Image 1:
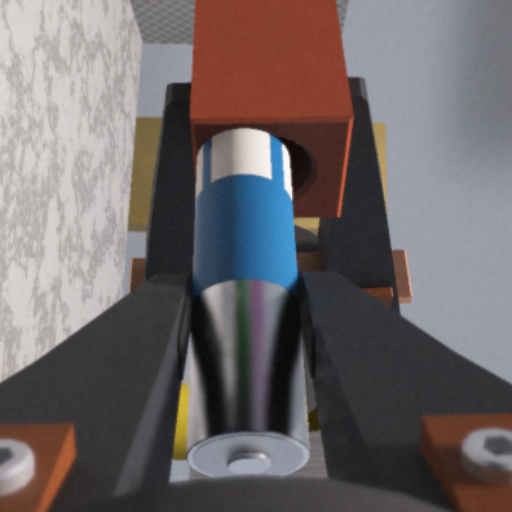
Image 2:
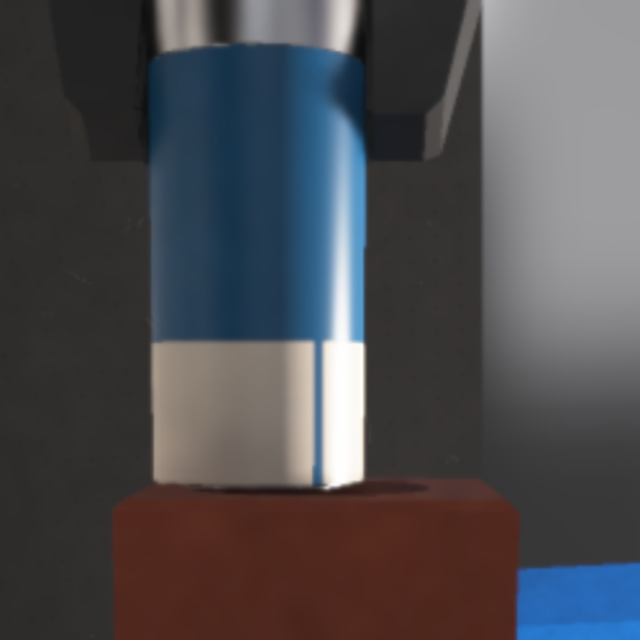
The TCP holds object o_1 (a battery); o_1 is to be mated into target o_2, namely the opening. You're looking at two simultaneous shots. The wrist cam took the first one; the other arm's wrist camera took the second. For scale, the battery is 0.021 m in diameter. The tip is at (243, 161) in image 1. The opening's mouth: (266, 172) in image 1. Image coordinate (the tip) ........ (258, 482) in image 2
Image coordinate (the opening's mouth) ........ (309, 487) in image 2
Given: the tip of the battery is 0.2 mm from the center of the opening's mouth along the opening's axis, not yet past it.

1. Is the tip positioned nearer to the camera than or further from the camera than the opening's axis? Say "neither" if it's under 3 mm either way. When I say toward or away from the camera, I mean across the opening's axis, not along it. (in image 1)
nearer

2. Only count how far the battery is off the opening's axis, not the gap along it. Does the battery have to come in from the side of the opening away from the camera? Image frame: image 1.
No

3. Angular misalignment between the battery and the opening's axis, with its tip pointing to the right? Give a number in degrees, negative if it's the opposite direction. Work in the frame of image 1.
0
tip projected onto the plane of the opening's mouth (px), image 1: (243, 160)

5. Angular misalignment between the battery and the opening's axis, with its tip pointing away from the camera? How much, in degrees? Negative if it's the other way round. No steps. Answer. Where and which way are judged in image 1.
0
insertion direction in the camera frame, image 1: [-0.02, -0.77, 0.63]
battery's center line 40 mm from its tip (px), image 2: (257, 69)
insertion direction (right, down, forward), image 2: [0.00, 0.99, 0.15]
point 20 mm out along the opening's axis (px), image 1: (269, 240)
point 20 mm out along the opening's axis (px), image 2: (309, 279)
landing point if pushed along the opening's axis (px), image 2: (258, 484)
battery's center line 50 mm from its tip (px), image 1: (246, 355)

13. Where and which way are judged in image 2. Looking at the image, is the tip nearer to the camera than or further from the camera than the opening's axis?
further

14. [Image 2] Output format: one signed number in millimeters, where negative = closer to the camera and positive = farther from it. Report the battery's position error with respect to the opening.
4.4
